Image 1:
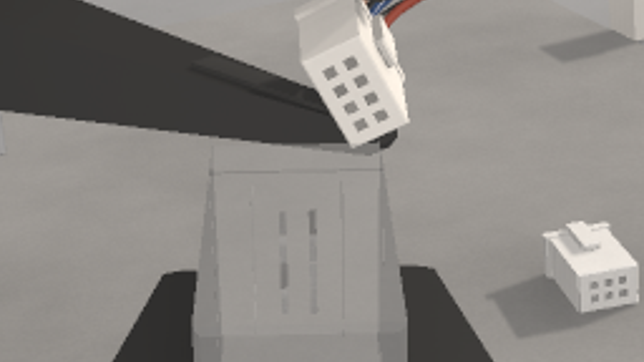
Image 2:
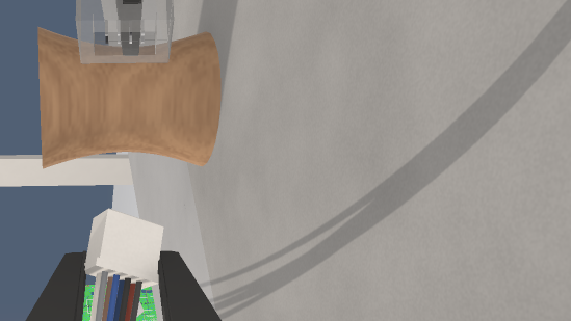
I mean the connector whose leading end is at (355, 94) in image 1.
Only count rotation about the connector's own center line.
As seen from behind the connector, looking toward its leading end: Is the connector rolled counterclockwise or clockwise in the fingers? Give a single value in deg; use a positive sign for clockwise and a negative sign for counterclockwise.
+27

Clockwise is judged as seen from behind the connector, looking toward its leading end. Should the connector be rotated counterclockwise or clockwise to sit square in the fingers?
counterclockwise
